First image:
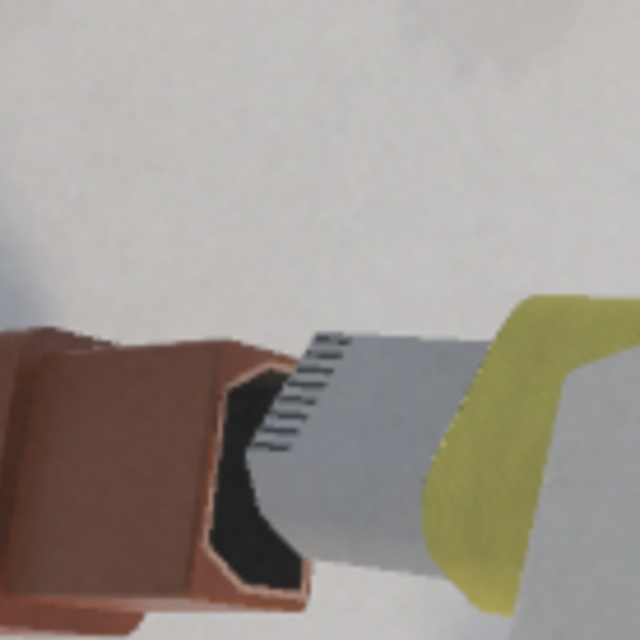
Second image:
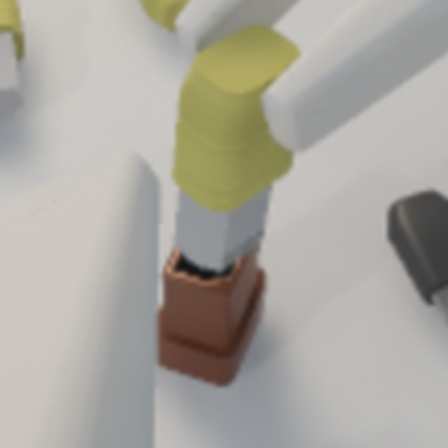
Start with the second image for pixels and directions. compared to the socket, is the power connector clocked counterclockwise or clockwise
clockwise
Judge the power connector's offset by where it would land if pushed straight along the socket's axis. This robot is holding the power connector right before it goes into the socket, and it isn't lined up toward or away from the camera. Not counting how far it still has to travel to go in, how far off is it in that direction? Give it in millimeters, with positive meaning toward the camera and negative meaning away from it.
+3 mm
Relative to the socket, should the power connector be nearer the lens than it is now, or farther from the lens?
Farther
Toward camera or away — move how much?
3 mm away from the camera.
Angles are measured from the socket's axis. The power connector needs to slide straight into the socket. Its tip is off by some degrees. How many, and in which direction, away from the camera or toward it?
6 degrees, toward the camera.
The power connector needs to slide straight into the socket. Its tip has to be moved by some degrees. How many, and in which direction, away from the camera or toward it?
6 degrees, away from the camera.
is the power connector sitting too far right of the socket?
yes
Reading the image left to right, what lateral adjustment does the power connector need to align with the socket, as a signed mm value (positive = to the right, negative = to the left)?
-2 mm
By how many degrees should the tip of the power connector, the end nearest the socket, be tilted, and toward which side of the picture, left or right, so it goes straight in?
3° to the right
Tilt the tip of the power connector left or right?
Right
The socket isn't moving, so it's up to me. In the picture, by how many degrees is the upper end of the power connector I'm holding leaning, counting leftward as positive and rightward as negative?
-3°
